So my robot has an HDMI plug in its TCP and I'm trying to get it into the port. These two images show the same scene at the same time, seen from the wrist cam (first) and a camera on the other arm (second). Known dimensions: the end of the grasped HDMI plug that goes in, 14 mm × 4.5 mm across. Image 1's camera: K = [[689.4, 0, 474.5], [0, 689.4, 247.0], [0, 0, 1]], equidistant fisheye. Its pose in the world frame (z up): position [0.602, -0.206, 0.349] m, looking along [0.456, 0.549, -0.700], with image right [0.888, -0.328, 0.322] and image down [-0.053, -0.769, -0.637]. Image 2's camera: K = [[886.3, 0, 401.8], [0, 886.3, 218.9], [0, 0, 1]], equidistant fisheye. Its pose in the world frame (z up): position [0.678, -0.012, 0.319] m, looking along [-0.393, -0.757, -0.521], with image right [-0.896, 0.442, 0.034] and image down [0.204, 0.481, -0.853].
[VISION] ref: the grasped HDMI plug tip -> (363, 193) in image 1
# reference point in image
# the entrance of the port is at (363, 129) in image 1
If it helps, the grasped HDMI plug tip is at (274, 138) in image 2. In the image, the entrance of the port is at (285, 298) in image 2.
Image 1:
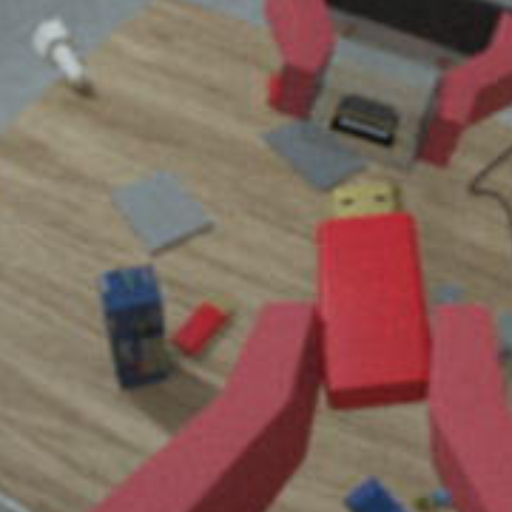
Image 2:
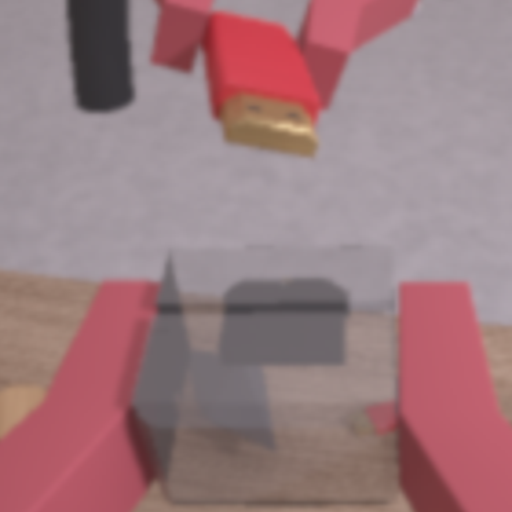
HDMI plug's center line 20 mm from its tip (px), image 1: (369, 277)
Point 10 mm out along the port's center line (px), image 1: (356, 154)
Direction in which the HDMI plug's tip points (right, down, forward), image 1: [-0.16, -0.74, 0.66]
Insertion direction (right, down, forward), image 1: [0.03, -0.65, 0.76]
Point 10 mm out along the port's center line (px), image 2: (290, 247)
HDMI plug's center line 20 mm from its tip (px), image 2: (258, 82)
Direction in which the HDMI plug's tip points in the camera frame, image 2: [0.25, 0.55, -0.80]
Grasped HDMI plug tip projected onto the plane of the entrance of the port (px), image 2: (254, 266)
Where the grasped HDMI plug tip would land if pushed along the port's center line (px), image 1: (384, 114)

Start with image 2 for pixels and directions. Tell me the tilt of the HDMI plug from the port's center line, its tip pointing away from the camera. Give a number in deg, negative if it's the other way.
-5

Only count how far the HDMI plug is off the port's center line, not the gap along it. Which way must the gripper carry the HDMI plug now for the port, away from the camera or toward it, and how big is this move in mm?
Away from the camera, 4.6 mm.

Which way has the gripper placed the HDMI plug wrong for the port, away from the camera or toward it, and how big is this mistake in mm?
Toward the camera, 4.6 mm.

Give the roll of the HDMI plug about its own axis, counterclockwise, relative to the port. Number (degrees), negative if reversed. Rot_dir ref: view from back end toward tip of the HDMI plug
20

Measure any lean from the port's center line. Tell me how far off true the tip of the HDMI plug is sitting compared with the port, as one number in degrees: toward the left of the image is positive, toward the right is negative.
-12°

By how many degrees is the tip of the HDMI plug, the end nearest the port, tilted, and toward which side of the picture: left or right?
12° to the right

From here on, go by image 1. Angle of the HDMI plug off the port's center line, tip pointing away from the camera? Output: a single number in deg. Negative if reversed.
-4

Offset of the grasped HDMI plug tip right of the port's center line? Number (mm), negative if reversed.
3.6
